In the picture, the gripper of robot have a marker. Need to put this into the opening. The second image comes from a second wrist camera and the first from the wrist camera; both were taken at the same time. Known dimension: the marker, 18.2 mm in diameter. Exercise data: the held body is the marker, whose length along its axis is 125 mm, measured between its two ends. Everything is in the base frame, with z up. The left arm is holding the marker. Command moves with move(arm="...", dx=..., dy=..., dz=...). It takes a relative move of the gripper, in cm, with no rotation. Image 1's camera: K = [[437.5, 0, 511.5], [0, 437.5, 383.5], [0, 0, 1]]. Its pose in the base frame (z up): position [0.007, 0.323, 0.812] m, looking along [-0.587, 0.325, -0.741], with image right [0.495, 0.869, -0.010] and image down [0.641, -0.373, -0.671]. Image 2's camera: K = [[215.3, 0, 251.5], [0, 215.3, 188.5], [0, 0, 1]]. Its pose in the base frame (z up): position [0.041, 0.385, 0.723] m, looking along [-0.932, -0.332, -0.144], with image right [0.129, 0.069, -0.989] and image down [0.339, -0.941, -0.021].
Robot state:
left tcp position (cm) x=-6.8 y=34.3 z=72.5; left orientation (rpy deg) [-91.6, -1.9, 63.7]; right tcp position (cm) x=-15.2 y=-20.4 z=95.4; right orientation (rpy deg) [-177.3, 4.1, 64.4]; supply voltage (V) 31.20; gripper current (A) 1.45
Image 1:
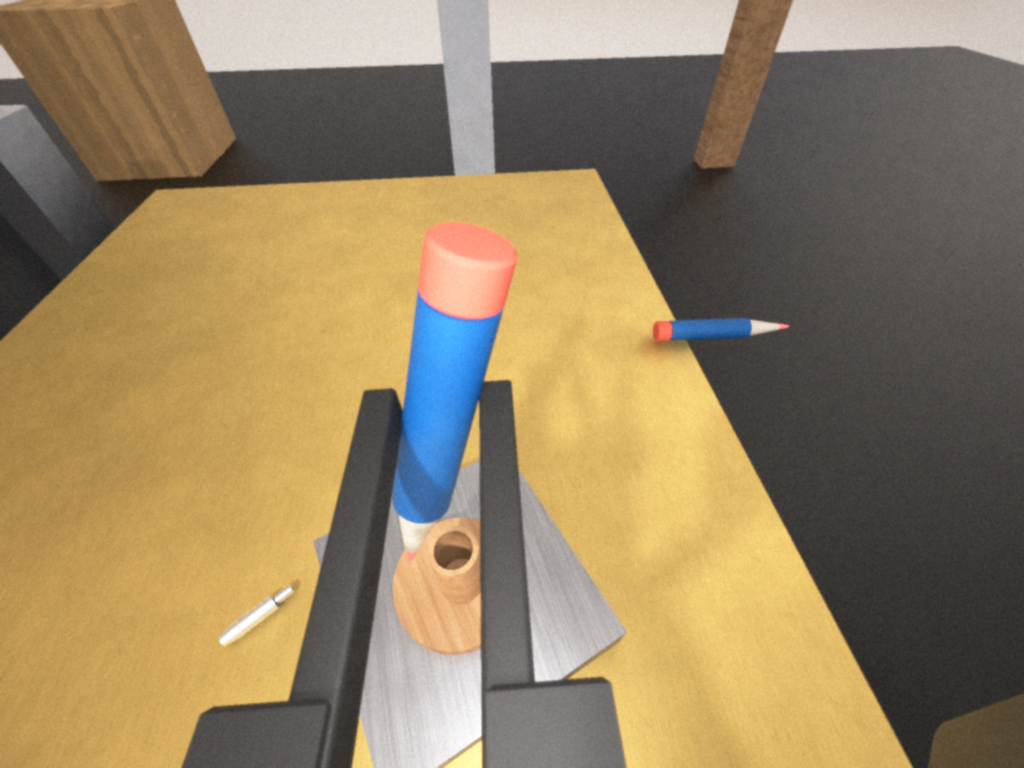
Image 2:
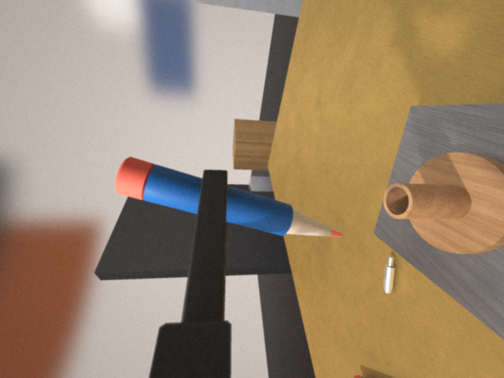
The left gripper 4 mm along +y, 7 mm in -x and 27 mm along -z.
move(arm="left", dx=-0.7, dy=0.4, dz=-2.7)
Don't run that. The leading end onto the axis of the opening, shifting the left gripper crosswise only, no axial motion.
move(arm="left", dx=-1.3, dy=1.8, dz=0.0)
